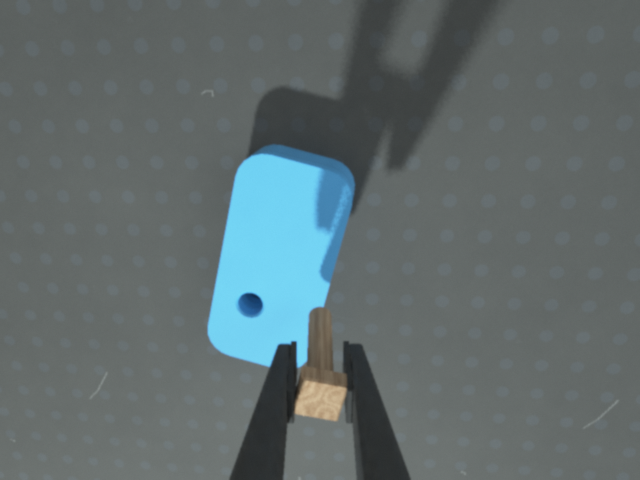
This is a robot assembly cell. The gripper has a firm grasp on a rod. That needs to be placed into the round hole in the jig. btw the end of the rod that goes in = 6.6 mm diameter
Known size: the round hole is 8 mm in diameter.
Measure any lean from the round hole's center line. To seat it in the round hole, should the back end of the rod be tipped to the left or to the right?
left
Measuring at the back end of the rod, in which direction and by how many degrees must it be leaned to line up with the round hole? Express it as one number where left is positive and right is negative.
+7°
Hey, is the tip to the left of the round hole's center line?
No
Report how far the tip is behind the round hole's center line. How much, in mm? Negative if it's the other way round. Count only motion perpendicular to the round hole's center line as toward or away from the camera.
-10.2
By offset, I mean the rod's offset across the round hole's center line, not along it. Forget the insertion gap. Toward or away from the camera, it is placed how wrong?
Too much toward the camera
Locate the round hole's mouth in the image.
(250, 304)
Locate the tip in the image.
(319, 314)
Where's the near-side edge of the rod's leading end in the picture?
(322, 307)
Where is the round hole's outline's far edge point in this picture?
(246, 315)
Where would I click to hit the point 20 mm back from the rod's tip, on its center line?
(319, 358)
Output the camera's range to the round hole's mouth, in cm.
15.4 cm
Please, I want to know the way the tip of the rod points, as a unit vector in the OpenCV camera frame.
[0.00, -0.40, 0.92]
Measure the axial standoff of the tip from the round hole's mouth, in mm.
8.6
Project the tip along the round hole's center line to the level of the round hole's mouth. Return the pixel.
(323, 301)
